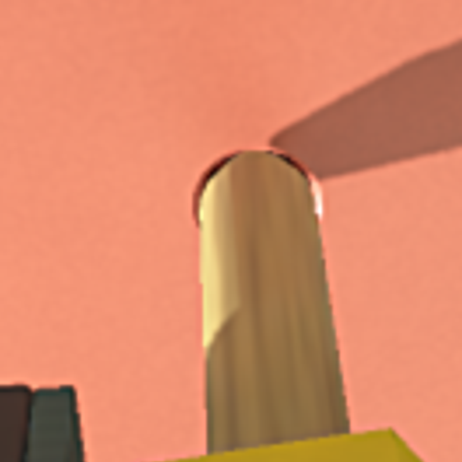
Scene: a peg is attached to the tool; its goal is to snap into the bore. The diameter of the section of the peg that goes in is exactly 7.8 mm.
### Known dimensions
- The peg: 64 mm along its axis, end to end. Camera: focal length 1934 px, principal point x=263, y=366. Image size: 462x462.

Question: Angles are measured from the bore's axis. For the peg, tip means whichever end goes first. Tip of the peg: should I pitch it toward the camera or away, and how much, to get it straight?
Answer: Toward, 5°
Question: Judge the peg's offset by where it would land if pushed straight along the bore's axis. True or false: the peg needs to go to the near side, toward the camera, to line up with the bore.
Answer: False
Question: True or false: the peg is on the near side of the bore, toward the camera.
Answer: True
